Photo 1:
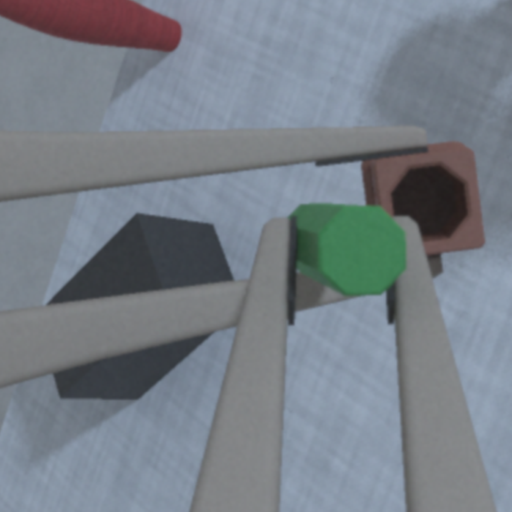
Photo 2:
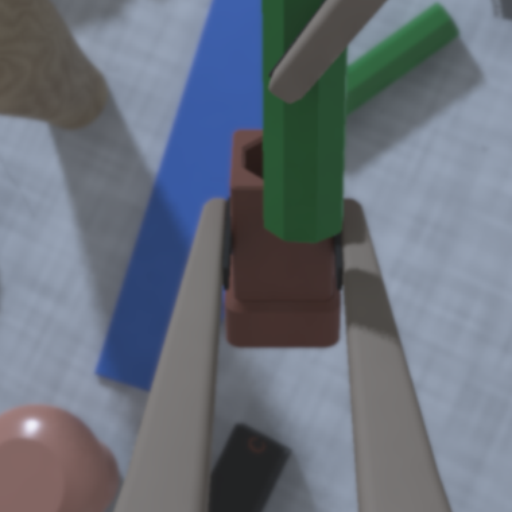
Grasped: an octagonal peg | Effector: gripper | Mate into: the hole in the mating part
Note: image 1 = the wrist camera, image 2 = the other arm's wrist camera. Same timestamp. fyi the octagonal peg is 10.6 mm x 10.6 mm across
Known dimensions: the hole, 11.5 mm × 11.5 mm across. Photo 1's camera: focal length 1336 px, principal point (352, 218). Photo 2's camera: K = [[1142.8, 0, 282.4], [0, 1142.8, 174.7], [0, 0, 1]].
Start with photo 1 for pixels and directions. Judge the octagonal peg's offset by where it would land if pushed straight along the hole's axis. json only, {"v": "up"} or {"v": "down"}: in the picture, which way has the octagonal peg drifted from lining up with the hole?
{"v": "down"}

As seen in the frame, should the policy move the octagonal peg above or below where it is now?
Above

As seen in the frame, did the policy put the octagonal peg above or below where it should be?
Below

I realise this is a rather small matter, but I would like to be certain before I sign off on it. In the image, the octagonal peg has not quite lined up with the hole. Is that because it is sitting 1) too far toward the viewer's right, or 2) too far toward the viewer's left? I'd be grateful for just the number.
2

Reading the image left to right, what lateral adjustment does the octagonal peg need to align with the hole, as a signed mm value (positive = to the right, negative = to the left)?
+17.7 mm

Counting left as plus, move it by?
-17.7 mm

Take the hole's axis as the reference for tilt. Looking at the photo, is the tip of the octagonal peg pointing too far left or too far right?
It's pointing too far left.

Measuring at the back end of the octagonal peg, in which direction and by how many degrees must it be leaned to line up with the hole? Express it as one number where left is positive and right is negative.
+8°
